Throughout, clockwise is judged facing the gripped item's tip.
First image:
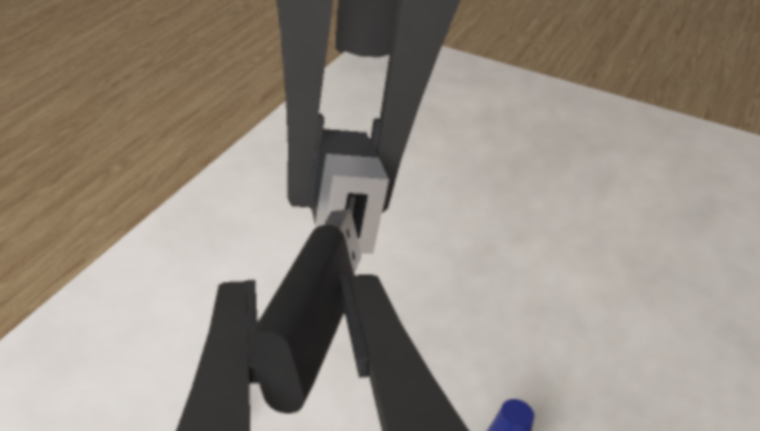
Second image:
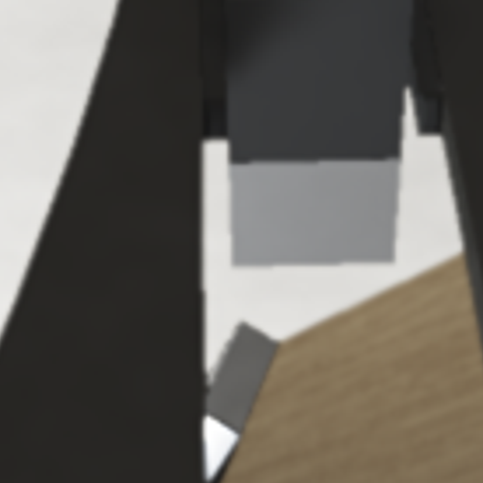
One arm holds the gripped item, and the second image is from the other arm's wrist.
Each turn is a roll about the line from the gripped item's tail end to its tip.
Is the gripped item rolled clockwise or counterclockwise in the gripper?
Clockwise

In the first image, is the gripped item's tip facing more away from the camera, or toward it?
Away

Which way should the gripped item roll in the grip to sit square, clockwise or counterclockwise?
Counterclockwise
